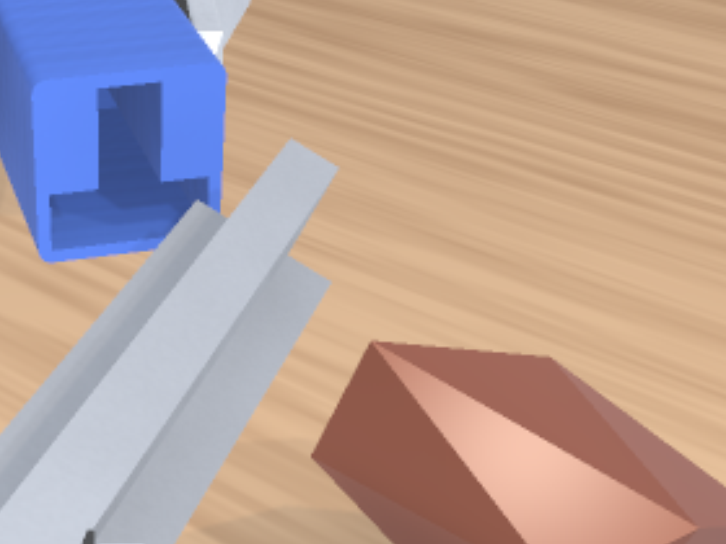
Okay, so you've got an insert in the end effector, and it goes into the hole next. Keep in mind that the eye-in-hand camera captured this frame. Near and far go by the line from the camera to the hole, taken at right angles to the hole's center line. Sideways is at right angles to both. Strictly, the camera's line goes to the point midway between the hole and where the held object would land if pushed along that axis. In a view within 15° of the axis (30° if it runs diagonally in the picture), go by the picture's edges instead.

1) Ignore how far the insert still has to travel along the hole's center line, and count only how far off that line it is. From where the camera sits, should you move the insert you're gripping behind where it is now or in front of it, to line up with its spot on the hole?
In front
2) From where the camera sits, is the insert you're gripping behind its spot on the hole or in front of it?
Behind
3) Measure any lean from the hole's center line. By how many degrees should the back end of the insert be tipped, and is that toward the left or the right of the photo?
27°, toward the right.
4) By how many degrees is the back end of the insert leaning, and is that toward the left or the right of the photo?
27°, toward the left.
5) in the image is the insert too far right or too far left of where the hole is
too far right
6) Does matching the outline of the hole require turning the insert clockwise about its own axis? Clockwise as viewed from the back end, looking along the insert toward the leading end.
No
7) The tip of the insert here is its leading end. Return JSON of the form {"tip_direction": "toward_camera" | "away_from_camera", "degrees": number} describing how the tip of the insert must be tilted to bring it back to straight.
{"tip_direction": "toward_camera", "degrees": 22}
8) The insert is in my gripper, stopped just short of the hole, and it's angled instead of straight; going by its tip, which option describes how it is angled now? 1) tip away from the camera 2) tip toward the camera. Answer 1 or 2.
1
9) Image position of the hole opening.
(130, 166)
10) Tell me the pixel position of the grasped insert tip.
(279, 215)
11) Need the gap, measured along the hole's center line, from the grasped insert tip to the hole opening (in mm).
12.0
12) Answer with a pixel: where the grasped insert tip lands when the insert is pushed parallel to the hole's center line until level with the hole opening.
(249, 171)
